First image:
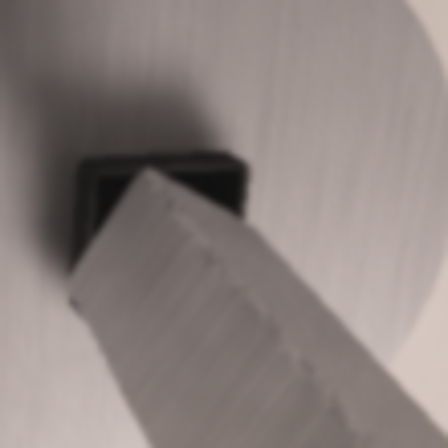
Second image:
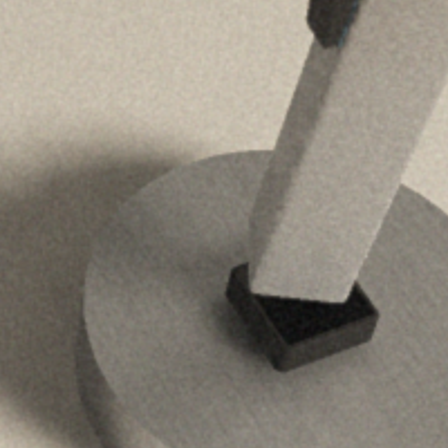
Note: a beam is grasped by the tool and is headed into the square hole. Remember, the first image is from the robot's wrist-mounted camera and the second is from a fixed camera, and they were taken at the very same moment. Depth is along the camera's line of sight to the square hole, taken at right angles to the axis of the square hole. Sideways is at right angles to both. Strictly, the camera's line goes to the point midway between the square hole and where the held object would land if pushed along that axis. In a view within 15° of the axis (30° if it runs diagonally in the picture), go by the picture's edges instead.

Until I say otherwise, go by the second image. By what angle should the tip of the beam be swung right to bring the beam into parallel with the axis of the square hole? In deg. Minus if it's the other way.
3
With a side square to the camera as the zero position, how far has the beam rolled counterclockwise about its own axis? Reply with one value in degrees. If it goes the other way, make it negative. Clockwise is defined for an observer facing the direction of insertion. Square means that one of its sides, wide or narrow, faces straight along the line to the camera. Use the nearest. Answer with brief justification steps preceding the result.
Across its tip, its midline runs from x=249, y=251 to x=345, y=262
Square to the camera, that would run from x=251, y=239 to x=343, y=275
So it's rolled about 19° counterclockwise
Final answer: 19
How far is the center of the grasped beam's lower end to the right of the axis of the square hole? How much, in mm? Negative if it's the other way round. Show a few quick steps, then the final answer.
Tip at x=297, y=257, square hole at x=304, y=292
Gap along the axis ≈ 13.3 mm
Pushed straight in, it lands at x=286, y=294
Its miss has a component of 17.3 px left
Scale that way ≈ 4.79 px/mm
Offset = 17.3 / 4.79 = 3.6 mm
Final answer: -3.6
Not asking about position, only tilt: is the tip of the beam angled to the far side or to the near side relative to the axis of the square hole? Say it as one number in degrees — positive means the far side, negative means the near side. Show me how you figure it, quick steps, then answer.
If it were straight, the beam would be seen about 39° from end-on
It's seen about 34° from end-on
Its back end leans 39 - 34 = 5° to the near side, so its tip points to the far side
Final answer: 5
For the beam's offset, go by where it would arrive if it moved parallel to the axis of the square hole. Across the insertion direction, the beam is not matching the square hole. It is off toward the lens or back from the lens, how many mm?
Toward the lens, 2.2 mm.
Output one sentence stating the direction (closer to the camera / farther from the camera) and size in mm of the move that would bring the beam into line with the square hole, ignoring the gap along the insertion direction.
Move it 2.2 mm farther from the camera.
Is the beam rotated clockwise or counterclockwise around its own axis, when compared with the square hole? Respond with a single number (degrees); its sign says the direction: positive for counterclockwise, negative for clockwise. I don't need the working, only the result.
-30
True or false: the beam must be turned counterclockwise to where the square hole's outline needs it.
True
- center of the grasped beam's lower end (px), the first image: x=160, y=259
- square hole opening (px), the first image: x=163, y=244
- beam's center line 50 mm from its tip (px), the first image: x=265, y=407
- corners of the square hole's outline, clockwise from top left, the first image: x=97, y=175, x=243, y=168, x=227, y=309, x=88, y=315
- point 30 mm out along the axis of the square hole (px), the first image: x=224, y=295
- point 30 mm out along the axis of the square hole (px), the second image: x=332, y=204
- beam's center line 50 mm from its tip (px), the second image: x=354, y=117
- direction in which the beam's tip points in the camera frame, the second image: [-0.02, 0.56, 0.83]
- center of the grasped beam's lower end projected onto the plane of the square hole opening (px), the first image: x=137, y=238
